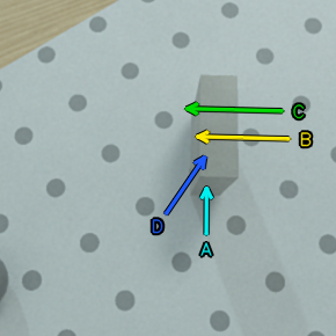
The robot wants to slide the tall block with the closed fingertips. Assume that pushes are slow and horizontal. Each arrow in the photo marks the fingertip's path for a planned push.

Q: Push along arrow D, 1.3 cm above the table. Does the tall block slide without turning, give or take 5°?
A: No.
